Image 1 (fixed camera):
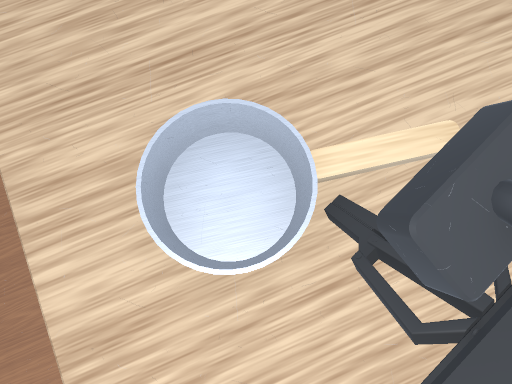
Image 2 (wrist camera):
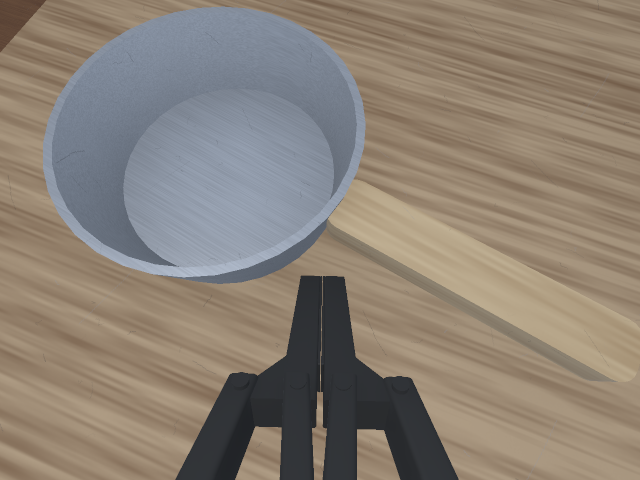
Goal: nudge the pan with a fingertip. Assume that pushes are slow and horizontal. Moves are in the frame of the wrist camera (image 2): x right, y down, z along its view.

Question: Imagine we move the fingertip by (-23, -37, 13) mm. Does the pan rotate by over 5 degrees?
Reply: No

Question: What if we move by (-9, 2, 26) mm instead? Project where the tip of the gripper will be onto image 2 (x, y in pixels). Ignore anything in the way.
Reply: (302, 286)

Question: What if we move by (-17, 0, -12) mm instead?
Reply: (274, 294)

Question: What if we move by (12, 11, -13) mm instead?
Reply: (355, 326)

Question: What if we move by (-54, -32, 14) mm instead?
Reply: (194, 210)

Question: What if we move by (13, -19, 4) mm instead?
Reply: (354, 241)

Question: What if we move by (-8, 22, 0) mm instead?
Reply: (302, 348)

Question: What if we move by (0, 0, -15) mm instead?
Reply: (322, 295)
